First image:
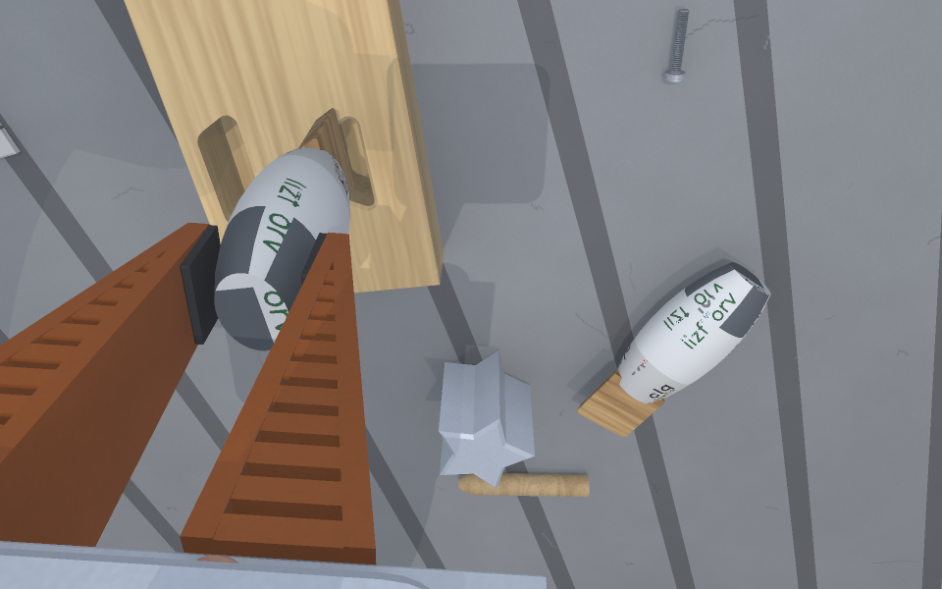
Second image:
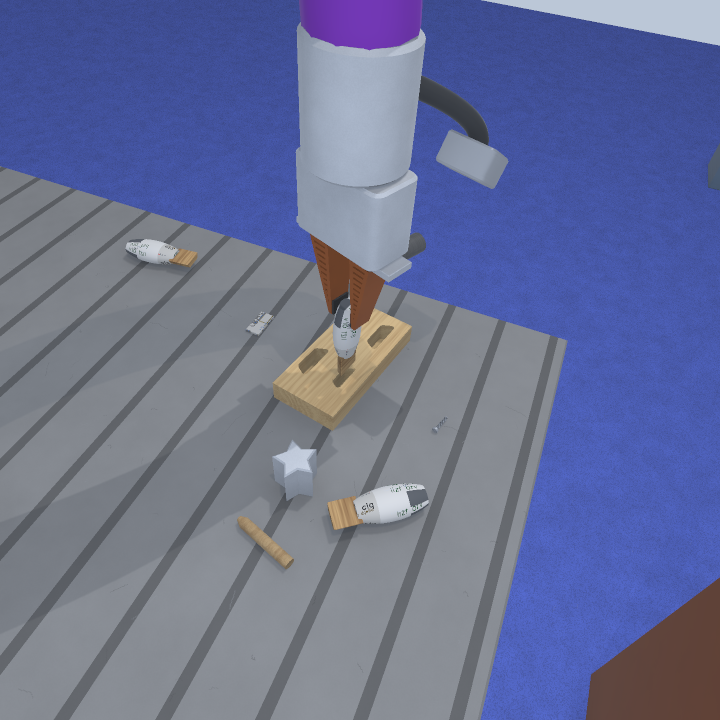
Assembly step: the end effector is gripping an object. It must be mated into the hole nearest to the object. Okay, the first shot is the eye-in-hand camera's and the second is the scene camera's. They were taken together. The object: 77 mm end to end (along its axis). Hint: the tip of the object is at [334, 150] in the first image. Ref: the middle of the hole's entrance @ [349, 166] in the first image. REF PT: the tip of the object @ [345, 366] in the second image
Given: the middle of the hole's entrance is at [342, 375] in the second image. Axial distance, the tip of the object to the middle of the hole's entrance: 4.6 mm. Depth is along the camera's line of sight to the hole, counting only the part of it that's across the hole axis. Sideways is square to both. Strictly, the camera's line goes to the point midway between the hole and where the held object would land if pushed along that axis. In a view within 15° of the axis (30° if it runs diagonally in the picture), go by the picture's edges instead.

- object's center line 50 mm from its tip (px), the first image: [289, 239]
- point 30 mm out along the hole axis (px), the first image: [328, 214]
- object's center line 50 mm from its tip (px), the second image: [347, 327]
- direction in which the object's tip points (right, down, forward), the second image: [-0.06, 0.67, 0.74]
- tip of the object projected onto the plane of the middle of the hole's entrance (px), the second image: [345, 370]
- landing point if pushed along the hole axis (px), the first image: [337, 144]
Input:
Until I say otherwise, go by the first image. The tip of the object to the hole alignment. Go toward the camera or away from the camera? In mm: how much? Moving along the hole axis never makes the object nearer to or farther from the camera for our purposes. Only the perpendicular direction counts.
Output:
away, 4.6 mm
